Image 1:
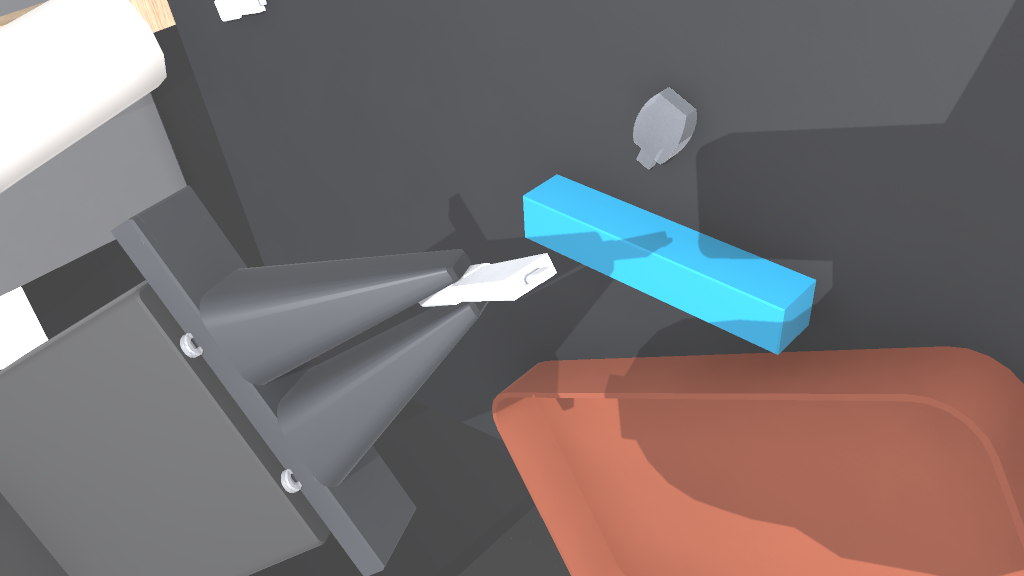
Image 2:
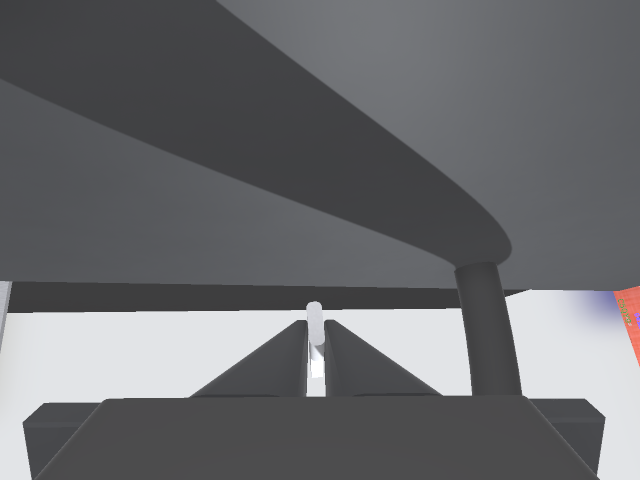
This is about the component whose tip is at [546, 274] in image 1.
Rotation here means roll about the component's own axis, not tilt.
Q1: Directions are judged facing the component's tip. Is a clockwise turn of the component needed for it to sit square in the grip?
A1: No
